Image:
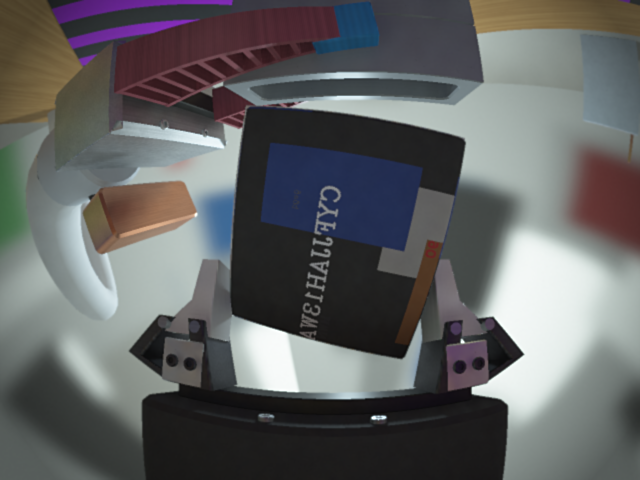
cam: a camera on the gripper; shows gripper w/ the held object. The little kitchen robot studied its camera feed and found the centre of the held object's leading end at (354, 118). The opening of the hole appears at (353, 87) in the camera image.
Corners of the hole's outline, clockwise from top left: (246, 88), (461, 85), (445, 100), (264, 101)
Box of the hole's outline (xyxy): [246, 85, 461, 101]
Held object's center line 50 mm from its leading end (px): (332, 247)
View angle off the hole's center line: 70°
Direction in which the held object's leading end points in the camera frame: [0.16, -0.95, -0.27]
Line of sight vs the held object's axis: 79°
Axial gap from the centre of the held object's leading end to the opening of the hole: 15.7 mm
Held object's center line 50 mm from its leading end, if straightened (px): (353, 251)
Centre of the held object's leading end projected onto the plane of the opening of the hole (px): (353, 79)
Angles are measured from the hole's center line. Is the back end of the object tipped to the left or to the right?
left
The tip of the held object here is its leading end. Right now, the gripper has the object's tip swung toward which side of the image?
Right
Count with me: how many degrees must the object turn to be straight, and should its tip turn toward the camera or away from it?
2 degrees, away from the camera.
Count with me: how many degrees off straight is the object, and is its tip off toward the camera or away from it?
2 degrees, toward the camera.
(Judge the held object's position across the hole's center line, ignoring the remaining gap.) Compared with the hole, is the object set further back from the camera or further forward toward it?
Further forward
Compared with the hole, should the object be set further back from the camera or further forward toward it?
Further back
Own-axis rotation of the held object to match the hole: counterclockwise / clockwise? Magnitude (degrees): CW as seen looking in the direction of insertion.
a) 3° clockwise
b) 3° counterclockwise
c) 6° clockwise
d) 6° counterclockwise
a
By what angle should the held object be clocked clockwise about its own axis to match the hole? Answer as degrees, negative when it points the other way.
3
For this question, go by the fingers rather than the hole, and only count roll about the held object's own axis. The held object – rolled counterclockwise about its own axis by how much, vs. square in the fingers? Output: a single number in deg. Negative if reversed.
10
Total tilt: 10°
